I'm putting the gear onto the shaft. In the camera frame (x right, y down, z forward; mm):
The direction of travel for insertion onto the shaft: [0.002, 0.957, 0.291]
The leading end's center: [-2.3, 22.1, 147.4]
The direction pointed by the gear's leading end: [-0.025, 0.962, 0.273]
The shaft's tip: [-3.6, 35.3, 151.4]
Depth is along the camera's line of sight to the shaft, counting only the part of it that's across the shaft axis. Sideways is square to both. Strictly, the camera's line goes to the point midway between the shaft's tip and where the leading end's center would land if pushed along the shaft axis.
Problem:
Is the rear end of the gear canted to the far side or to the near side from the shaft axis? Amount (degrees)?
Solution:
1° to the far side

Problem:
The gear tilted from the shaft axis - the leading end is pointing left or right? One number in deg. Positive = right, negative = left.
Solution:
-2

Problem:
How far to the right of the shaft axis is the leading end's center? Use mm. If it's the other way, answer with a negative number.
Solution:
1.3
